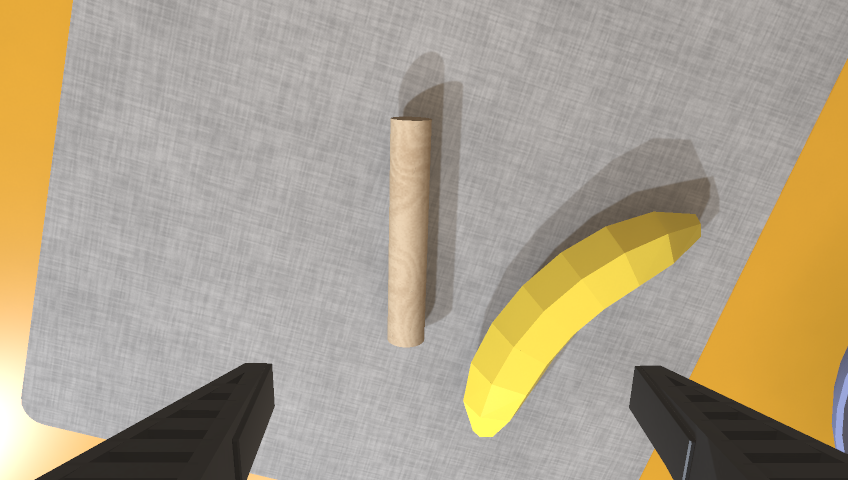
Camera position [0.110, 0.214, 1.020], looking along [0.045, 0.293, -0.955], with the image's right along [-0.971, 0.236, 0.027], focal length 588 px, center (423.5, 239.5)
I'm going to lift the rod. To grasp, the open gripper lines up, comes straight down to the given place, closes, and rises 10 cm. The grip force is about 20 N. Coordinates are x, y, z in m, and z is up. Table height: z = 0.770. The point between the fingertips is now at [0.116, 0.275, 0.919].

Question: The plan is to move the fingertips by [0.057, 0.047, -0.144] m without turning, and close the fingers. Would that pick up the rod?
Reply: No

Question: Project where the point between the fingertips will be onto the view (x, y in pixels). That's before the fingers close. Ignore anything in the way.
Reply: [331, 334]

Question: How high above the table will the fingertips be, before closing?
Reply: 0.005 m

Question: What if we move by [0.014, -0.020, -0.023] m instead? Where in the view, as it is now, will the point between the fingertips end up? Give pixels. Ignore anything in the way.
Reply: [364, 268]

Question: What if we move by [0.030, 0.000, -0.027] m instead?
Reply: [325, 353]
